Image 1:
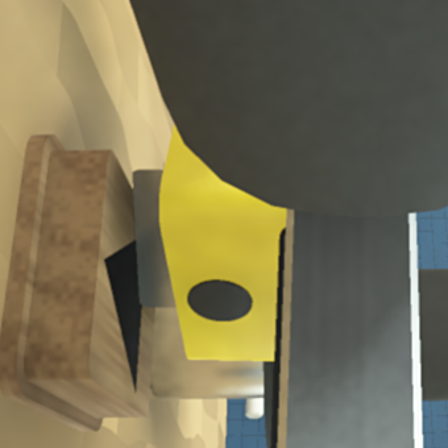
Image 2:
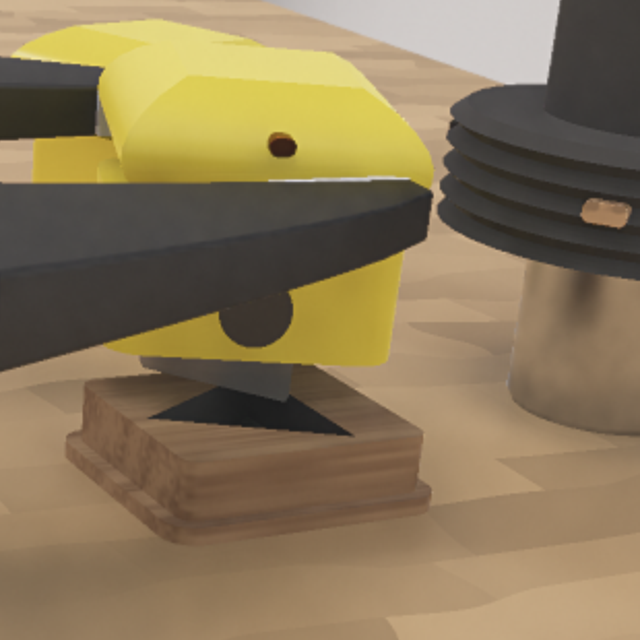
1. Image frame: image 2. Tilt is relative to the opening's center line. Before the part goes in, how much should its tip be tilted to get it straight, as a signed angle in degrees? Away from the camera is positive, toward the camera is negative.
-2°
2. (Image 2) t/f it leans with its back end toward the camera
true
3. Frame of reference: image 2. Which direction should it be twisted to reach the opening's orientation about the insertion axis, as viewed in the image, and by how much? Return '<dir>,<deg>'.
counterclockwise,21
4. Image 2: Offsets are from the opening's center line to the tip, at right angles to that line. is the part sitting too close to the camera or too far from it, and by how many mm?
too far from the camera, 11.8 mm
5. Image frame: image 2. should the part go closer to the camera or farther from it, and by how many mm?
closer to the camera, 11.8 mm
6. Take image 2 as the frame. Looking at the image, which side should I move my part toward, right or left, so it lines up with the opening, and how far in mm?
Right, 3.2 mm
